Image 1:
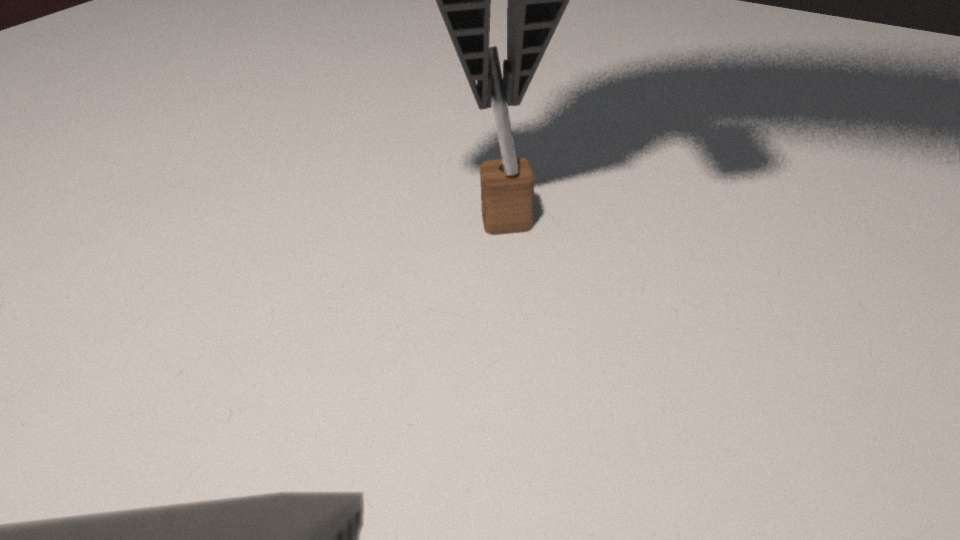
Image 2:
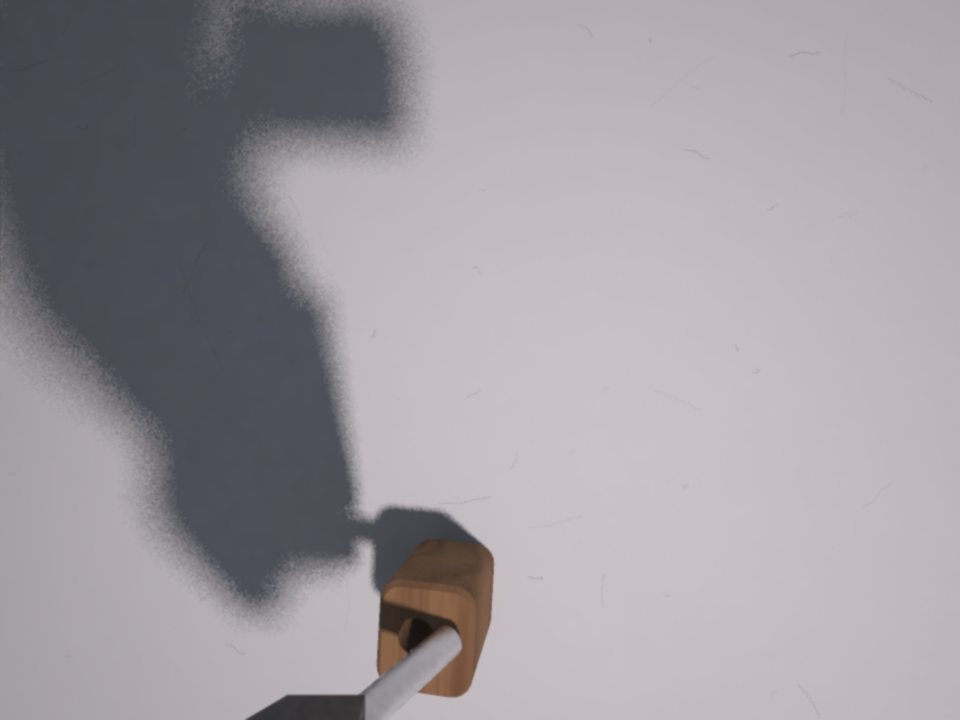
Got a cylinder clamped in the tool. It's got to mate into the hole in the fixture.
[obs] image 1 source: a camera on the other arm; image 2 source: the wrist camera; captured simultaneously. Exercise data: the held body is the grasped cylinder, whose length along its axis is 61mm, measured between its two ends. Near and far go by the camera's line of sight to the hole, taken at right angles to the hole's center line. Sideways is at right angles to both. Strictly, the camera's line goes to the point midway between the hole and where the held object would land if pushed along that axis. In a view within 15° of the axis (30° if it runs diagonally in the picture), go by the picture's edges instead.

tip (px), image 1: (512, 174)
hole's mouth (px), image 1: (507, 167)
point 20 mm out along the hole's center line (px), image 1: (507, 132)
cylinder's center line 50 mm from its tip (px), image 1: (493, 71)
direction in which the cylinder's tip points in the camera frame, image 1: [0.19, 0.92, 0.34]
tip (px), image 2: (450, 639)
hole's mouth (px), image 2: (416, 636)
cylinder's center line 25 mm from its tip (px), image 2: (375, 704)
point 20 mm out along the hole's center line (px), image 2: (389, 684)
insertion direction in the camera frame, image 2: [0.16, -0.01, 0.99]
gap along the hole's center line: 1.3 mm
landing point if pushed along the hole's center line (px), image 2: (451, 636)
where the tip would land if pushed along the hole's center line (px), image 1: (512, 176)
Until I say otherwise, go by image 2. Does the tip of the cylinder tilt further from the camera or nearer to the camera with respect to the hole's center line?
nearer
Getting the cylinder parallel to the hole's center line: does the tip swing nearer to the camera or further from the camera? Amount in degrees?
further, 16°
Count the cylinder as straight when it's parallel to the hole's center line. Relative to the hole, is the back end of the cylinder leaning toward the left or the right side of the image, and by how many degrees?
Toward the left side, 18 degrees
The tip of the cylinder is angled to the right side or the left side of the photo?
It is angled to the right side.
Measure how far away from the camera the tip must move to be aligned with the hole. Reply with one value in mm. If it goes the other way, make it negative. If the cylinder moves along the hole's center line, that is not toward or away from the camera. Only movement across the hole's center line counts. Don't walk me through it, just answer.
4.3
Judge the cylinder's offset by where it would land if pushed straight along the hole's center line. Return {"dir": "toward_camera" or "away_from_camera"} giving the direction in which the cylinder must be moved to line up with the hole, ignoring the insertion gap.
{"dir": "away_from_camera"}
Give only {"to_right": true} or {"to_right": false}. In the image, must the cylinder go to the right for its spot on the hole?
{"to_right": false}
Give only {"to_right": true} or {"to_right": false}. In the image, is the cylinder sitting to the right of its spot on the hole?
{"to_right": true}
